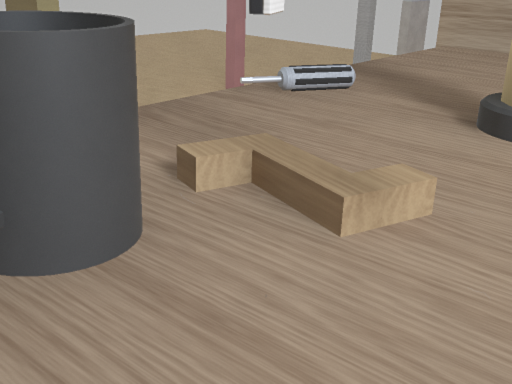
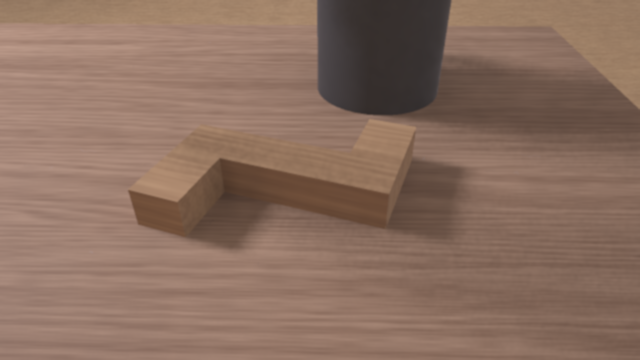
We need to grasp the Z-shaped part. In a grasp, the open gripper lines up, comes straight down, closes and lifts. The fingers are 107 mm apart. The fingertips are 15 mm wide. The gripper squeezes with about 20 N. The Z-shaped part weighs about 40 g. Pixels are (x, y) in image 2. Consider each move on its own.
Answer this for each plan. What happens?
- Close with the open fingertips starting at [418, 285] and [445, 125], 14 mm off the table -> The fingers miss it, and close on air.
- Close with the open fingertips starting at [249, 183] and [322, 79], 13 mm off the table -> A finger hits the mug on the way in.
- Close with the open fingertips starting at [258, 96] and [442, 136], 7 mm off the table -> The fingers miss it, and close on air.
